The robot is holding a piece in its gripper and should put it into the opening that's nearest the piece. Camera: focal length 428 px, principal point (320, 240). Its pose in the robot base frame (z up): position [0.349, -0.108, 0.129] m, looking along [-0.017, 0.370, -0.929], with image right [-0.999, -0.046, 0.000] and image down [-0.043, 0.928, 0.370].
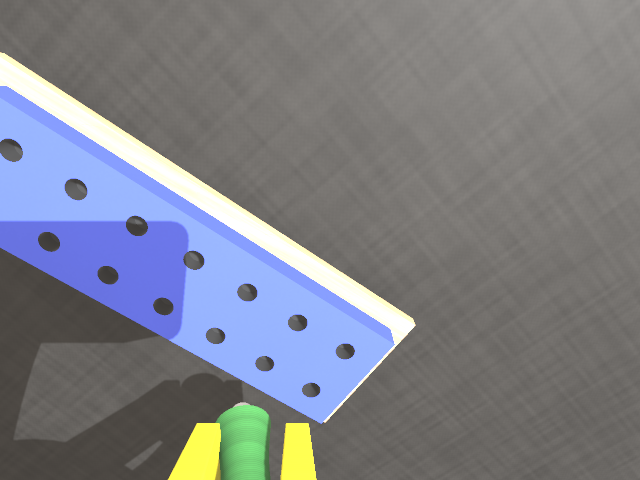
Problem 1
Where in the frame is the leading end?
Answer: (242, 410)

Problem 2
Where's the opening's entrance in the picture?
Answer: (264, 363)

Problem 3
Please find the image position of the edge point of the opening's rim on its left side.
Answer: (255, 362)

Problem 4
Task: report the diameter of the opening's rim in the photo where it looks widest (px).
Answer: 19

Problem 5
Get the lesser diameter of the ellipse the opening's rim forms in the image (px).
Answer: 16

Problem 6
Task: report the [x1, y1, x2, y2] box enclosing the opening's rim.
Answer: [255, 355, 274, 371]

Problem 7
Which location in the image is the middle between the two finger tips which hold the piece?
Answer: (254, 450)

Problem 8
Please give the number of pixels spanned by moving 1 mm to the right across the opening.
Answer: 3.1

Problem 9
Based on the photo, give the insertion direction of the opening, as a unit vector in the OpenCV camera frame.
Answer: [0.00, -0.37, 0.93]

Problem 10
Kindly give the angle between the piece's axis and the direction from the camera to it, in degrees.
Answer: 44

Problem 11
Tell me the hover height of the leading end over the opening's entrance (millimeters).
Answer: 21

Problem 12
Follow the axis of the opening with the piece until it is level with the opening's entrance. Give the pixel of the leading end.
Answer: (252, 363)

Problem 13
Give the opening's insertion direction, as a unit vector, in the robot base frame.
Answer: [0.00, 0.00, -1.00]

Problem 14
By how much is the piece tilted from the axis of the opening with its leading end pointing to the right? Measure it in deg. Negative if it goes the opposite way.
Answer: -12

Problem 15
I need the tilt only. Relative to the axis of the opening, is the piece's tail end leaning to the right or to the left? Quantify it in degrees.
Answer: 12° right

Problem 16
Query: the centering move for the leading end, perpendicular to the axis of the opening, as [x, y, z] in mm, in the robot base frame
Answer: [-3.9, -0.1, 0.0]
